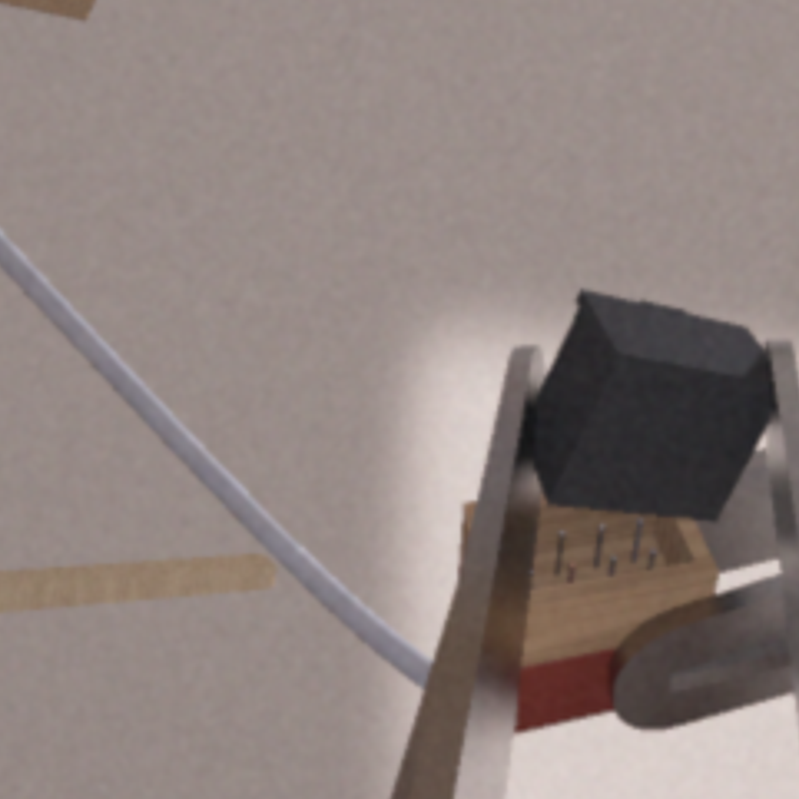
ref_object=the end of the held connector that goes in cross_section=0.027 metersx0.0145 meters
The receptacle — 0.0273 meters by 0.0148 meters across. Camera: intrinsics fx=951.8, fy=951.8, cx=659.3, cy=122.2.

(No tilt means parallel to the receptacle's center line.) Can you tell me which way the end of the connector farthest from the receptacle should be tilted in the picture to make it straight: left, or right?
Left

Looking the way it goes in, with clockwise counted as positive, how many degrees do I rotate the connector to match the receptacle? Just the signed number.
+3

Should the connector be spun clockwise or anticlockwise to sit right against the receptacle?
clockwise

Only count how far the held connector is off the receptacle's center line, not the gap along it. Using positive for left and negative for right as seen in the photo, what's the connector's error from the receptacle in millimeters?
-2.8 mm

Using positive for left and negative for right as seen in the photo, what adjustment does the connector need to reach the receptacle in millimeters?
+2.8 mm

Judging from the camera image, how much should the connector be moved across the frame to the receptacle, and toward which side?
2.8 mm toward the left

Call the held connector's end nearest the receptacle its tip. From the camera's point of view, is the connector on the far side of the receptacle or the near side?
The far side

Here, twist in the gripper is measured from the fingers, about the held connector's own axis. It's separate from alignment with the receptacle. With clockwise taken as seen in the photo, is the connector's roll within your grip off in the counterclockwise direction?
Yes

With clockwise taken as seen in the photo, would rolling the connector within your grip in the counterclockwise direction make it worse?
Yes

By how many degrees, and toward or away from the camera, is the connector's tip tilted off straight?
8 degrees, toward the camera.

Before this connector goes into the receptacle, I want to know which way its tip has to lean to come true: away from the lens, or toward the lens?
Away from the lens

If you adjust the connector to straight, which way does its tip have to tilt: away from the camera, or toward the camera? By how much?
Away from the camera, 8 degrees
